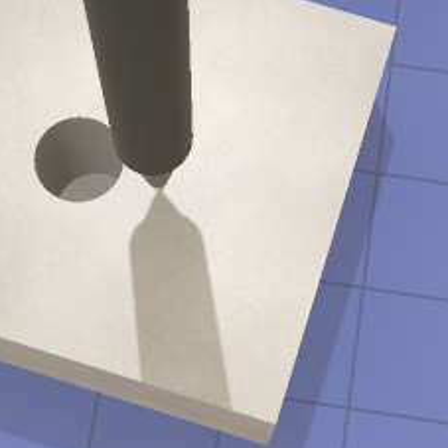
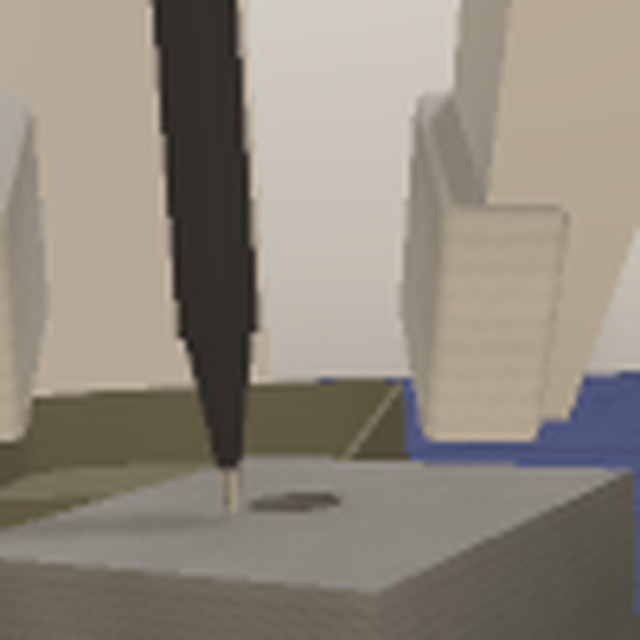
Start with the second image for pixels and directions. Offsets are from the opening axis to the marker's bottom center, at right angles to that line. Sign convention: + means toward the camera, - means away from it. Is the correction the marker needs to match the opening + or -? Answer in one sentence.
The correction is -.
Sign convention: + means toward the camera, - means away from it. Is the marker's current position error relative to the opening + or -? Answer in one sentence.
The error is +.
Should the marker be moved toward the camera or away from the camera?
away from the camera
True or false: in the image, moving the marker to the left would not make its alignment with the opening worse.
False
